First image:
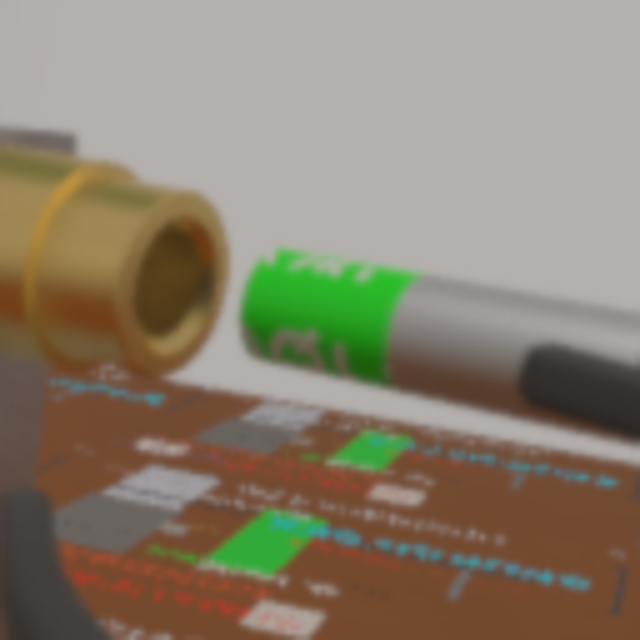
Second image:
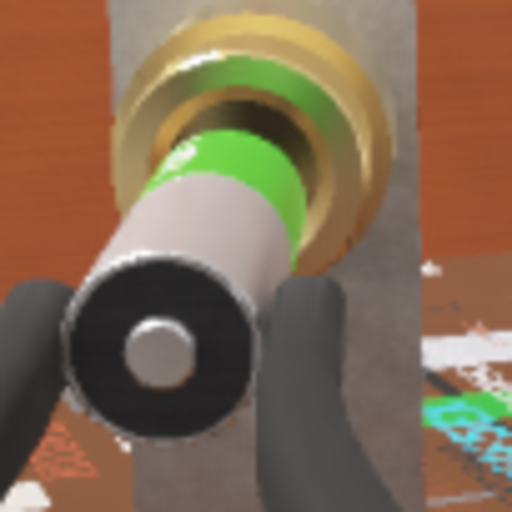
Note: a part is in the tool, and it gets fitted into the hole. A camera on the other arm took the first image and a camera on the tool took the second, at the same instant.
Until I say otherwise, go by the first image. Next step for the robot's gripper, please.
It's lined up and straight, so slide it straight in.
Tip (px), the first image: [269, 304]
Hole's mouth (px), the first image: [176, 285]
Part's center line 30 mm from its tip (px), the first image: [489, 349]
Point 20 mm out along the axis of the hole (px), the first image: [308, 312]
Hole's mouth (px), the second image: [240, 178]
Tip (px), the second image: [228, 207]
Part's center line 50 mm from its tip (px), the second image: [162, 351]
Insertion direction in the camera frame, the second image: [-0.01, -0.23, 0.97]
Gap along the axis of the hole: 14 mm
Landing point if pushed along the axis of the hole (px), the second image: [241, 178]
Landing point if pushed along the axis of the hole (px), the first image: [177, 285]
